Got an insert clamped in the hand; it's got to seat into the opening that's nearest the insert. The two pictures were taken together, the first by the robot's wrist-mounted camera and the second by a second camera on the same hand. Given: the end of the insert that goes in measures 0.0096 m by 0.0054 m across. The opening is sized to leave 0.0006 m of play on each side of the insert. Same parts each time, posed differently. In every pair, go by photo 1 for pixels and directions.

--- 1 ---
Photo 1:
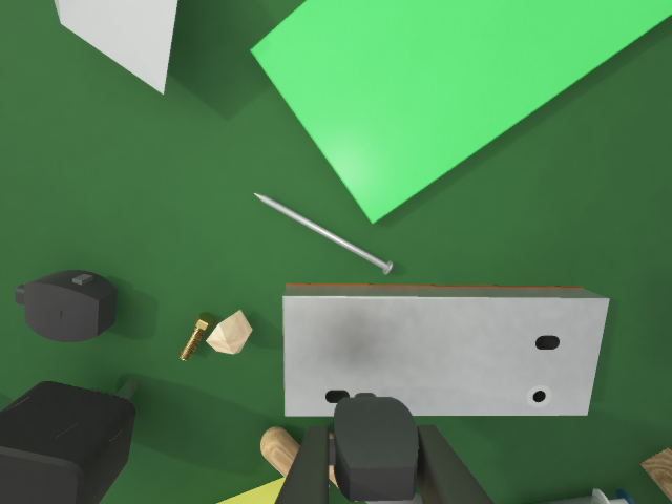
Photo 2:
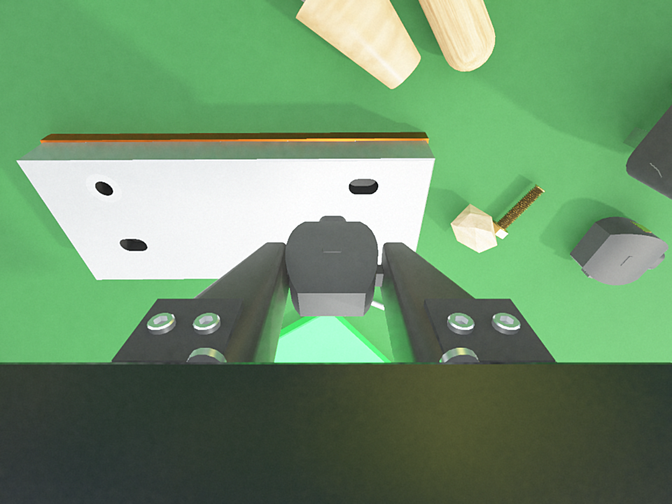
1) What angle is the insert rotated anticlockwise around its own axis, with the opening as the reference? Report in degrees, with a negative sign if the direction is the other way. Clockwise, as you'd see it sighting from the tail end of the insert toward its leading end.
0
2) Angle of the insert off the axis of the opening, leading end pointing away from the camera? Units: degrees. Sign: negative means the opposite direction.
+3
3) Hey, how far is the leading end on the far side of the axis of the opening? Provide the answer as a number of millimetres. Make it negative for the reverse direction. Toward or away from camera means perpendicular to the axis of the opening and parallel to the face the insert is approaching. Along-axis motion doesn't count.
-6.0
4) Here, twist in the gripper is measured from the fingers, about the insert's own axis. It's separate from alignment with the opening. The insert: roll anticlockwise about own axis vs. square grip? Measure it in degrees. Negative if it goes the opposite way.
0
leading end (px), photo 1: (365, 398)
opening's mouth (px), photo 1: (337, 396)
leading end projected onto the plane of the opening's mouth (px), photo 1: (362, 382)

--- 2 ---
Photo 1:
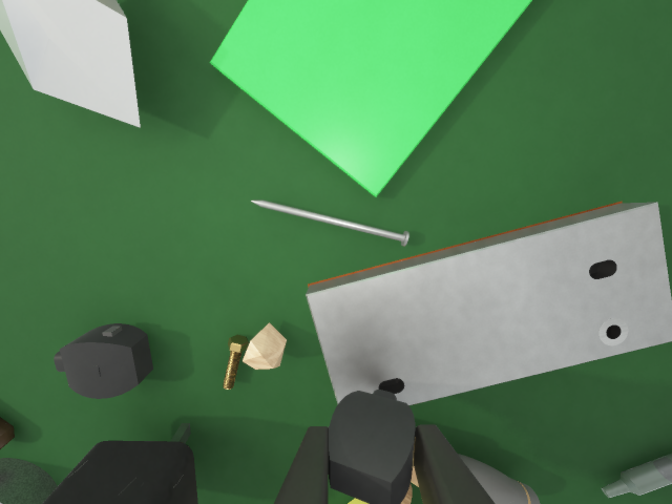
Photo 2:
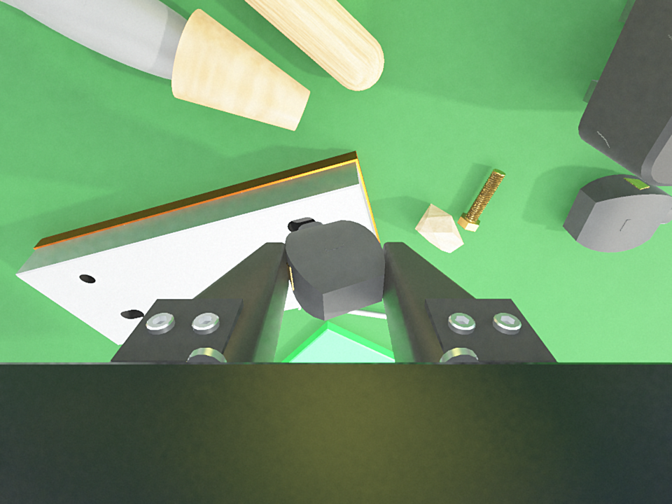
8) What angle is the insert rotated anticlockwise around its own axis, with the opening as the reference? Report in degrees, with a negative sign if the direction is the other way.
-16
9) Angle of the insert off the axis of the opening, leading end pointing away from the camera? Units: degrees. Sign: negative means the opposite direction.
-1
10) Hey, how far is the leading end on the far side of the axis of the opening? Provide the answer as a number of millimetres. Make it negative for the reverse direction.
+0.6
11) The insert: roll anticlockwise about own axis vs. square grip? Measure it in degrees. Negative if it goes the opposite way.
+1
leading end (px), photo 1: (385, 396)
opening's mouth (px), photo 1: (391, 386)
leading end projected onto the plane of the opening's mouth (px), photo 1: (383, 390)

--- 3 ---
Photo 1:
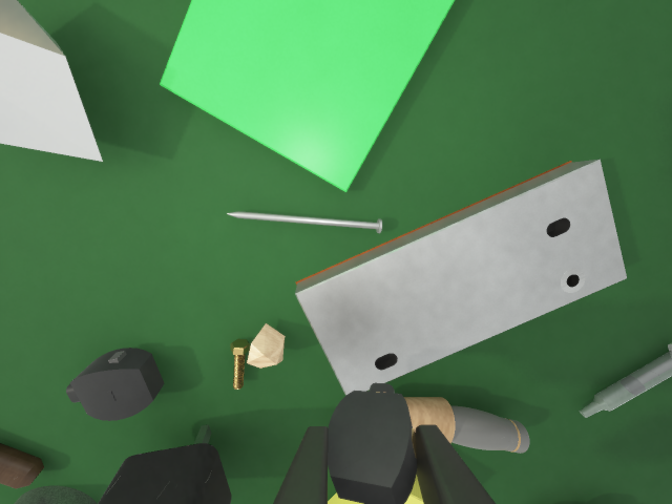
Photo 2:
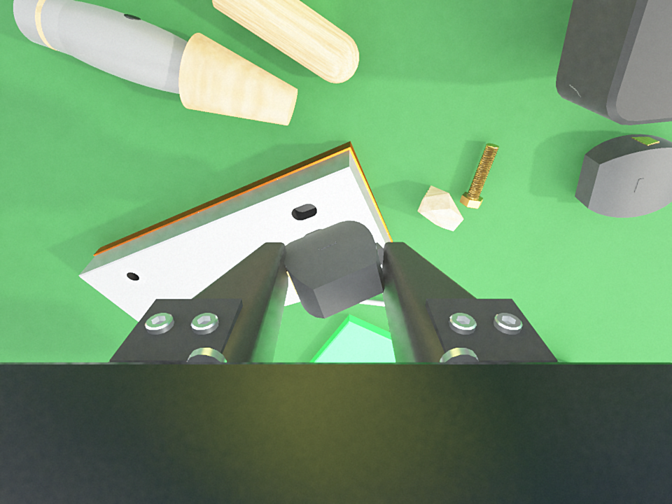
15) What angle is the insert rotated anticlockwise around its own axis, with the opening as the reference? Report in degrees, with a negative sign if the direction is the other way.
-11
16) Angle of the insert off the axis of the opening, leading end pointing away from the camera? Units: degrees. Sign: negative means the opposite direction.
-6
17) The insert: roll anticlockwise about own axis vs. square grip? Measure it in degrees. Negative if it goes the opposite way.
+16
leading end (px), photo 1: (382, 388)
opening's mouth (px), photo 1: (386, 361)
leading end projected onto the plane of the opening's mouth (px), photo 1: (374, 363)

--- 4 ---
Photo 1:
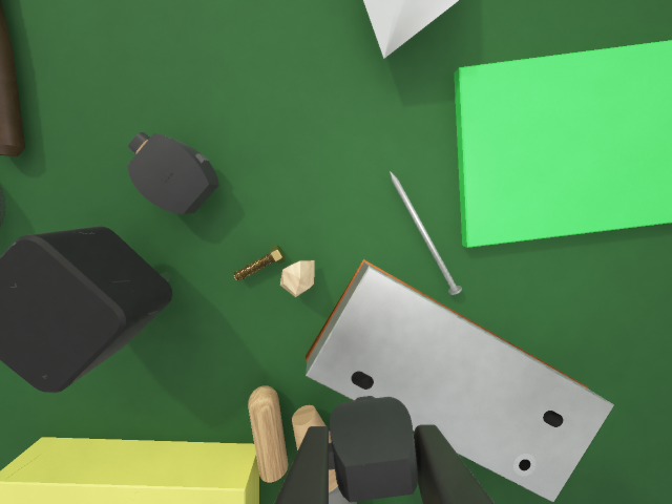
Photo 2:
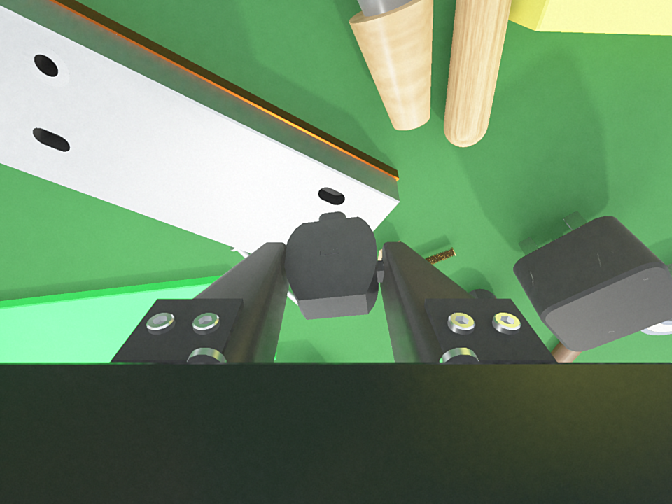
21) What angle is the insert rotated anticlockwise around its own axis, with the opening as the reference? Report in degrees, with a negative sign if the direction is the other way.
+37
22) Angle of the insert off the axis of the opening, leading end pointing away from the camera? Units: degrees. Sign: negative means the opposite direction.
+3
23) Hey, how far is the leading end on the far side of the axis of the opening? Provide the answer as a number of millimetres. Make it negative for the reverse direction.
+1.3
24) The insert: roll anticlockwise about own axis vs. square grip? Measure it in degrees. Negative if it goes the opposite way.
+8
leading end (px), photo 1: (365, 402)
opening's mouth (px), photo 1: (362, 380)
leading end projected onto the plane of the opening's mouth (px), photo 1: (360, 383)

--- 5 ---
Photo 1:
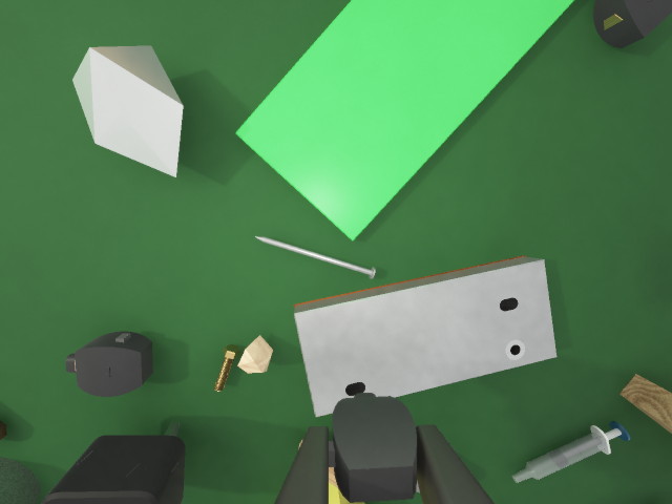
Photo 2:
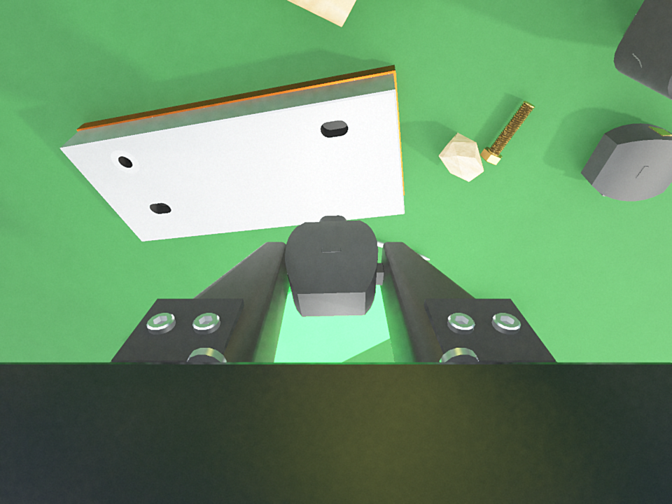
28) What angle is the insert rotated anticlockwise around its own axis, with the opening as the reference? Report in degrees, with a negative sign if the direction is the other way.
-9
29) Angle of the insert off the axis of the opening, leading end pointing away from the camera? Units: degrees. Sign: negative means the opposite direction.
-2
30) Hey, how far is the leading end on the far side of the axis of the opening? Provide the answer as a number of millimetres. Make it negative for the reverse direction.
-15.7
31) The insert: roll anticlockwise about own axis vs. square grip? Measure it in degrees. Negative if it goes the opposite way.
+2
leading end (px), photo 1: (364, 398)
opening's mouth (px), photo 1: (355, 389)
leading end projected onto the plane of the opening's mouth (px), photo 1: (352, 359)

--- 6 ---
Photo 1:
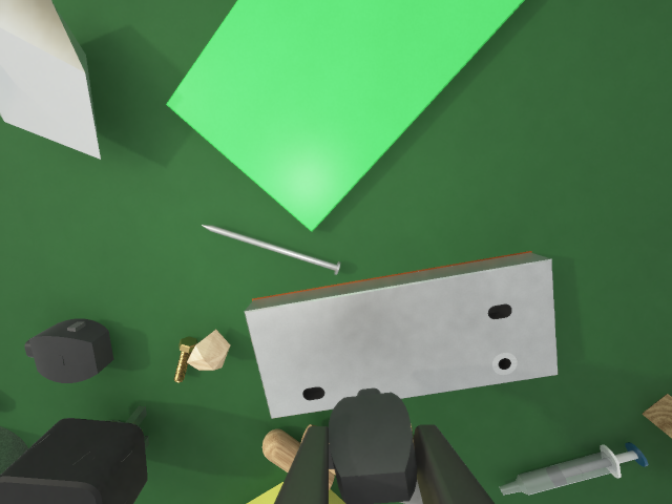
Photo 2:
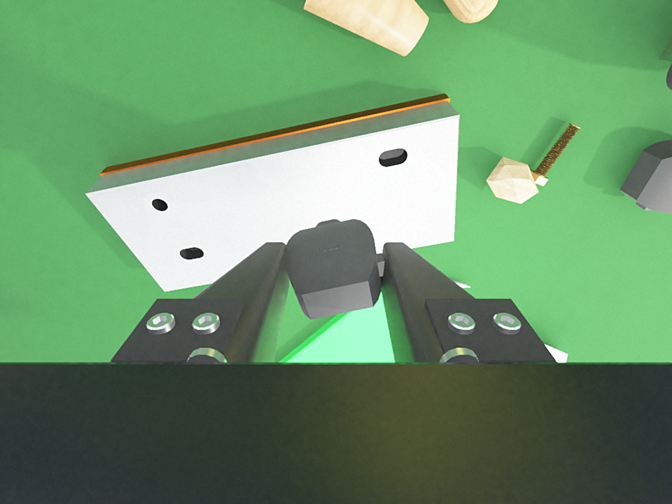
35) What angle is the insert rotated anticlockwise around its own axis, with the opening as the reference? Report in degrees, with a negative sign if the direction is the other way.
0
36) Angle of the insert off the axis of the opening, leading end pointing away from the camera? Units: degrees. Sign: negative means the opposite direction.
-3
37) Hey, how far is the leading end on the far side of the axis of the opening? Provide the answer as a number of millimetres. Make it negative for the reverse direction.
-15.4
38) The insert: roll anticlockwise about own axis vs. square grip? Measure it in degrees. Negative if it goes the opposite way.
+11
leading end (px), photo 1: (368, 394)
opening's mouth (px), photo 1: (313, 393)
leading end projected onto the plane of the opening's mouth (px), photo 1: (365, 365)
